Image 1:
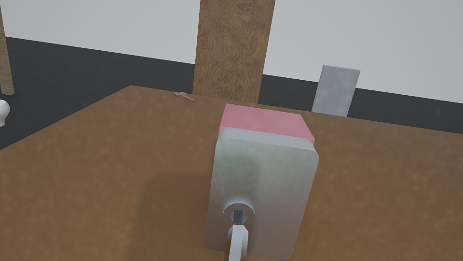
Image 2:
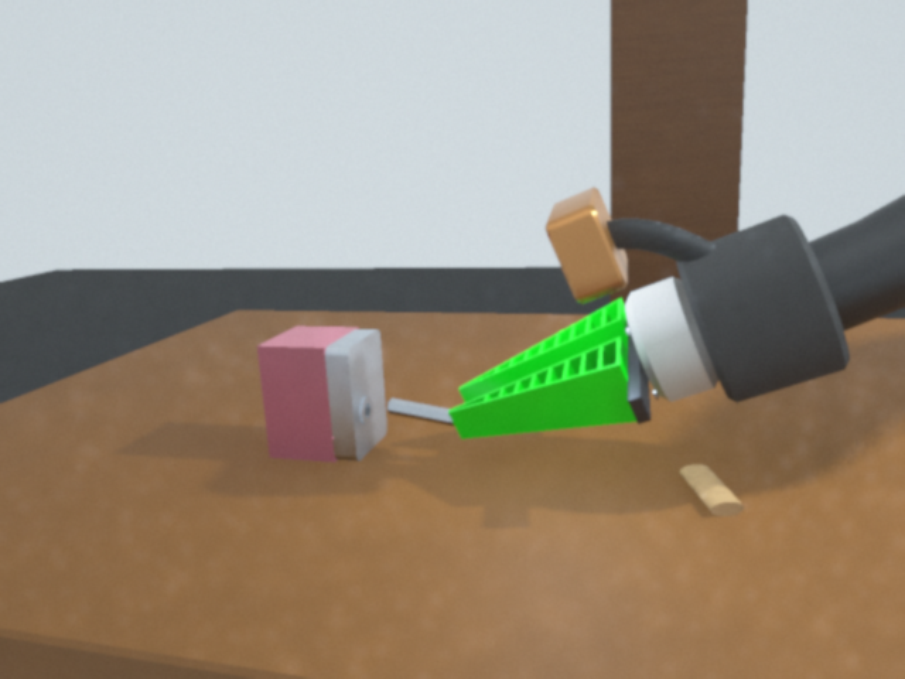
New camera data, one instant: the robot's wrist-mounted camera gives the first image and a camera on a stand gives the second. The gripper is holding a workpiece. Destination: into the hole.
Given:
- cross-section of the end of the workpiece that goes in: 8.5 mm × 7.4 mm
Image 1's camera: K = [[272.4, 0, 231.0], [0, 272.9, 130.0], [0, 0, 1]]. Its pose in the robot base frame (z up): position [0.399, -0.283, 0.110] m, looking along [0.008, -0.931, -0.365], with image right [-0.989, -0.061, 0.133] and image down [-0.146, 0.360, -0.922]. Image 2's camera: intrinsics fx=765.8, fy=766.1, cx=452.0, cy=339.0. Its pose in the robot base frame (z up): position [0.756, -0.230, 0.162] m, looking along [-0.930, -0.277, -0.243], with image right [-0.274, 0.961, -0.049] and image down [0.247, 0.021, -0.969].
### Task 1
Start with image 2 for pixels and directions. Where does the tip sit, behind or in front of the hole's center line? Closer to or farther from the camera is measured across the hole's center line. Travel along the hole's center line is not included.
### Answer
in front

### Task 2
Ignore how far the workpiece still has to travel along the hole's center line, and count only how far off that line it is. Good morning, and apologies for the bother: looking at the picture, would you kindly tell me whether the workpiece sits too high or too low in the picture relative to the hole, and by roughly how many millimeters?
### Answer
Too high, by 3 mm

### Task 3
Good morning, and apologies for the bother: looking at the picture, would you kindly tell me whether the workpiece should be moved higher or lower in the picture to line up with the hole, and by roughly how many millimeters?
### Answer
Lower, by 3 mm

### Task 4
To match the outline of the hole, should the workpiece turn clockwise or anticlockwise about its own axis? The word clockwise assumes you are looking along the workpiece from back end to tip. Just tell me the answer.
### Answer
clockwise

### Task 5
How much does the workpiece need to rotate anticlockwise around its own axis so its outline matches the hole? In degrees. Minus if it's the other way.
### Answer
-8
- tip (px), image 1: (238, 230)
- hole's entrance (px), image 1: (238, 216)
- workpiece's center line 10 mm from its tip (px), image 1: (236, 250)
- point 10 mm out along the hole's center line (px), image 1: (238, 231)
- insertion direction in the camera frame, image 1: [0.06, -0.36, 0.93]
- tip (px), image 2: (389, 405)
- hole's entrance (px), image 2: (367, 410)
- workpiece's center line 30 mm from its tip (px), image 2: (442, 416)
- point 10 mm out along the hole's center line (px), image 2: (384, 411)
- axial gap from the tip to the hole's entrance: 13 mm
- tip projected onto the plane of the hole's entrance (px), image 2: (367, 404)
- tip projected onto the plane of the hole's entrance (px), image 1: (239, 210)
